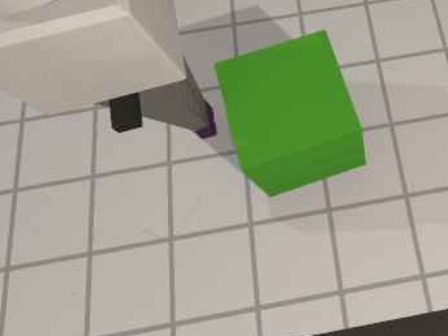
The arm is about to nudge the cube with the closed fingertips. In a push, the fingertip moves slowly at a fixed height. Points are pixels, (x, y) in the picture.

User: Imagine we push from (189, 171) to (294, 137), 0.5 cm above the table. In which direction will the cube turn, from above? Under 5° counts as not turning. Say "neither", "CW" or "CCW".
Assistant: neither
